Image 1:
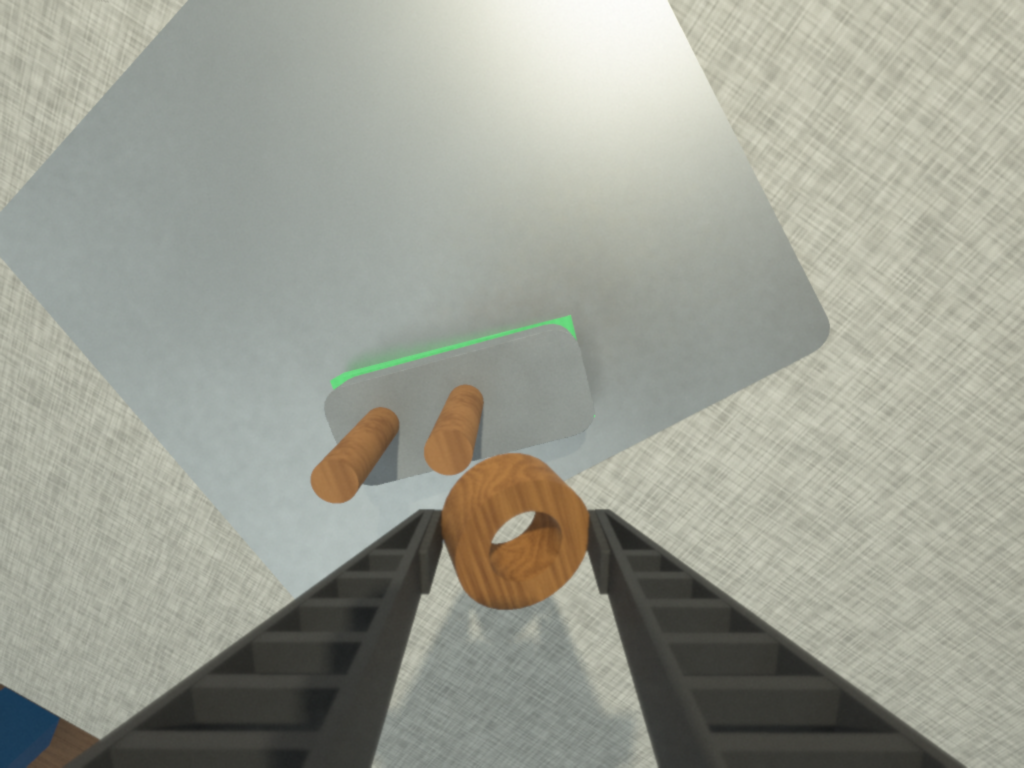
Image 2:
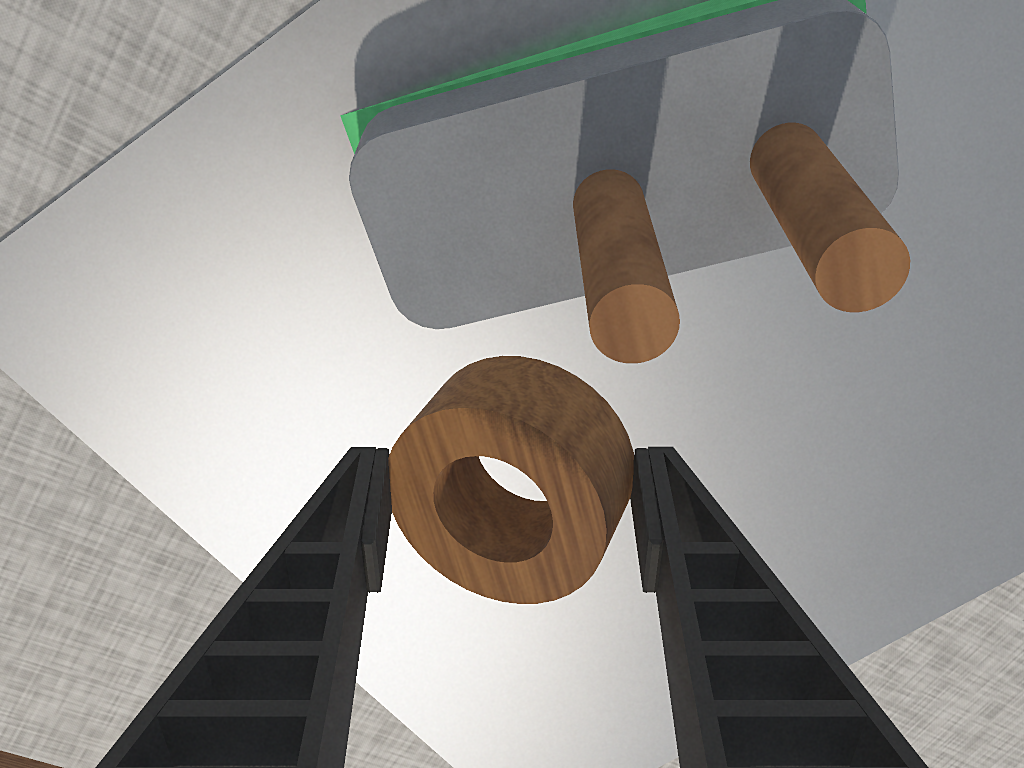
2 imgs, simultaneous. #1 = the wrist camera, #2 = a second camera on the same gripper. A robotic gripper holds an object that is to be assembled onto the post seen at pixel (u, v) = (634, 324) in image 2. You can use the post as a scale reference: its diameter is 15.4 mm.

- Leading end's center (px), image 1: [503, 512]
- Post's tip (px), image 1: [448, 453]
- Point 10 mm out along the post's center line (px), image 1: [443, 467]
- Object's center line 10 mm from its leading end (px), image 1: [519, 535]
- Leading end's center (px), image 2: [529, 451]
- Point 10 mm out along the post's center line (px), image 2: [640, 354]
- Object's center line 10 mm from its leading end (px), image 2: [503, 492]
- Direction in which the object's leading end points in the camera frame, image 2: [0.36, -0.48, 0.80]
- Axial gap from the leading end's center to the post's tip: 36.0 mm
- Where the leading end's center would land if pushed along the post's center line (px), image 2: [526, 327]
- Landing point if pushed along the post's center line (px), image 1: [506, 451]
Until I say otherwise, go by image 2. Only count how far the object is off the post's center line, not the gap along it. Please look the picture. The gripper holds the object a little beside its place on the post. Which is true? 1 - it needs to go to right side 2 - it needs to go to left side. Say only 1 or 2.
1
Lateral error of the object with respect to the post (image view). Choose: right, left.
Left
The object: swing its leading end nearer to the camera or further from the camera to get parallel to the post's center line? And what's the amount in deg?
4.2° nearer
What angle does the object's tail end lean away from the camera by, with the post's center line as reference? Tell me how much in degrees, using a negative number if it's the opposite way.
-4.2
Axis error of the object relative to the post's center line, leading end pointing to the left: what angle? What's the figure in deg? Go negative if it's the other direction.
-20.6
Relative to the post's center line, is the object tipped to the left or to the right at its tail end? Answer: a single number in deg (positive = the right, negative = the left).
-20.6
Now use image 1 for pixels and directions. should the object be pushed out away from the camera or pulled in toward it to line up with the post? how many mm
pushed out away from the camera, 4.2 mm
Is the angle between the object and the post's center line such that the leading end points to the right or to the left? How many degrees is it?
20.8° left
